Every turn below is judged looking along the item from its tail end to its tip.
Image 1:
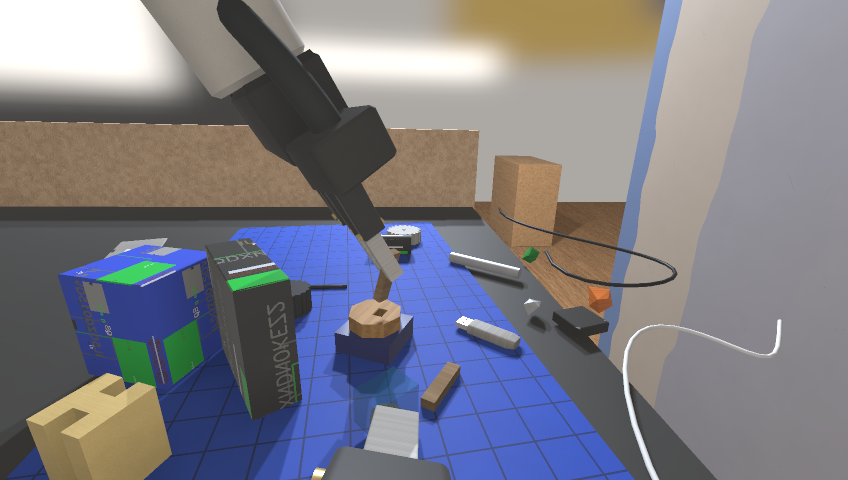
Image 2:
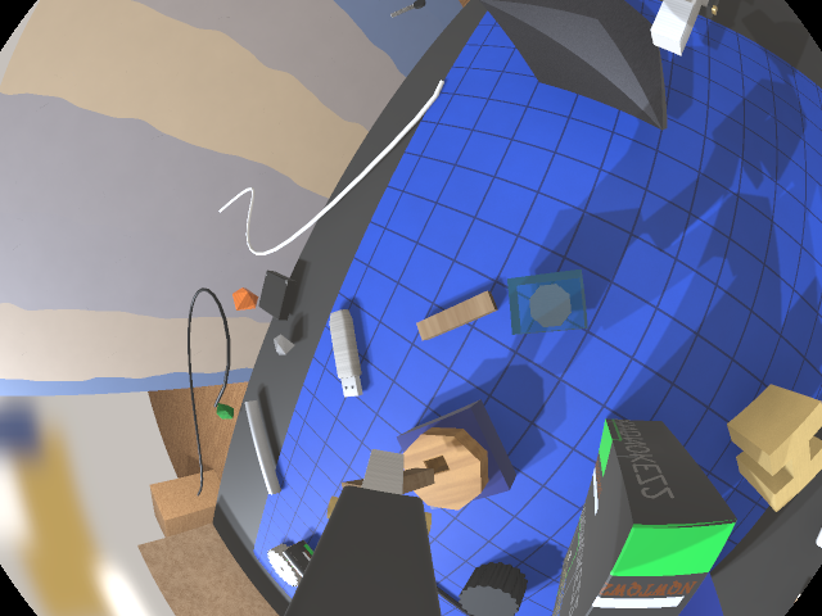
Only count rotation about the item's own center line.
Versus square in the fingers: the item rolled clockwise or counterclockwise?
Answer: Counterclockwise
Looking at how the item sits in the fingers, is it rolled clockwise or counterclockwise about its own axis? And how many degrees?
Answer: Counterclockwise, 26°
